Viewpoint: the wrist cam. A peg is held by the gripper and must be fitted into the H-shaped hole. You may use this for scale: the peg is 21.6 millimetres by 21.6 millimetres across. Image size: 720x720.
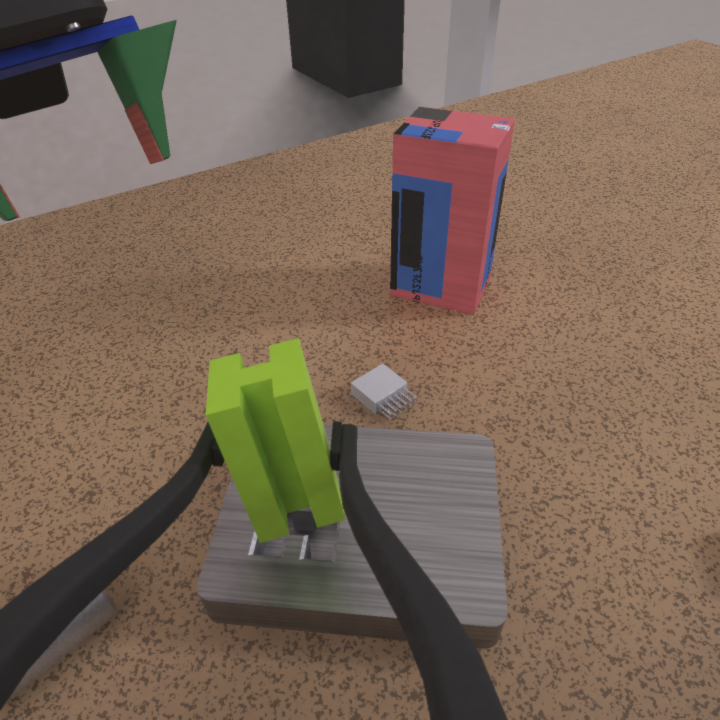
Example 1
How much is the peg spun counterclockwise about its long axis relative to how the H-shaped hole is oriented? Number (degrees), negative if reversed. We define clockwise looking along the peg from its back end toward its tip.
17
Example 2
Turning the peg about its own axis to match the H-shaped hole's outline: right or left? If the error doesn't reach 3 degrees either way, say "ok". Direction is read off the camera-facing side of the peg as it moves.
left
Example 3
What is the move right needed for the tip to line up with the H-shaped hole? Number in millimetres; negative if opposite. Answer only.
-0.9
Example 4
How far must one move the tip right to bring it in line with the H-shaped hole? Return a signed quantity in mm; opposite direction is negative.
-0.9
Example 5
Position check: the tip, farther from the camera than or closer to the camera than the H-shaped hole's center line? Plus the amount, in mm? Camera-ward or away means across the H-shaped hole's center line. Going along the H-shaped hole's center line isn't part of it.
6.2 mm closer
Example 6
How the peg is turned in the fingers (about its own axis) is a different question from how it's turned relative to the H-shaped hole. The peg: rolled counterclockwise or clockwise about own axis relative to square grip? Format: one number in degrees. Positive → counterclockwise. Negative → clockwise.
11
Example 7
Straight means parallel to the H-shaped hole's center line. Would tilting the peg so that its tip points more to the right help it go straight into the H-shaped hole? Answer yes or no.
no
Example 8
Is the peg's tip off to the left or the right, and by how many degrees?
The right, 7°
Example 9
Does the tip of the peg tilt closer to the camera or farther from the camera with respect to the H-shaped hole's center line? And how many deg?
11 degrees closer
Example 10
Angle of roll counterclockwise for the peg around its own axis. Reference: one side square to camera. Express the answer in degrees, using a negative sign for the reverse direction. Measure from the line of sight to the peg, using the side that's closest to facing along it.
-9
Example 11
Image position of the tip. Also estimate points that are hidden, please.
(299, 499)
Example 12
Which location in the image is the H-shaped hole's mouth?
(299, 520)
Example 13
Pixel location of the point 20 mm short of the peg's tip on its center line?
(279, 442)
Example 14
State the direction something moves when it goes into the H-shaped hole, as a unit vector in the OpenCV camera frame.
[0.02, 0.74, 0.68]
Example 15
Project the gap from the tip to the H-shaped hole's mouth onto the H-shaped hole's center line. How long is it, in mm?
19.2 mm
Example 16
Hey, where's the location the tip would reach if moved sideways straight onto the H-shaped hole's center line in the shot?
(292, 481)
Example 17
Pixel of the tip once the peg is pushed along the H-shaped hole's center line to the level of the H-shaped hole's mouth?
(305, 538)
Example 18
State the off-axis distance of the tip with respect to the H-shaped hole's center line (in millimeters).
6.3
